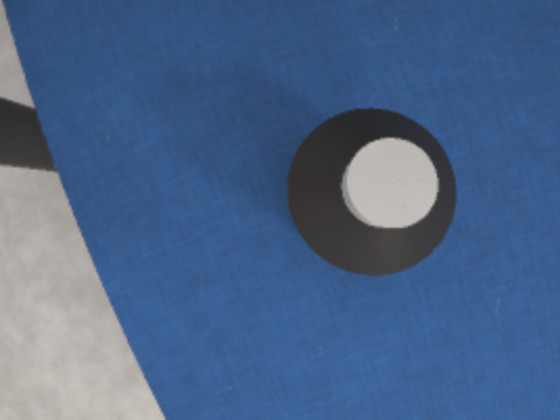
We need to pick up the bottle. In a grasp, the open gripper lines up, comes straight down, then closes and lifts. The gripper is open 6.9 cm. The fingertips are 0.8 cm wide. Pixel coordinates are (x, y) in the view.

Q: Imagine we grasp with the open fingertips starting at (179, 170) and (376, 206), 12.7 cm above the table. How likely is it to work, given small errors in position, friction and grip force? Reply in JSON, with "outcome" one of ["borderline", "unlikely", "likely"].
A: {"outcome": "unlikely"}
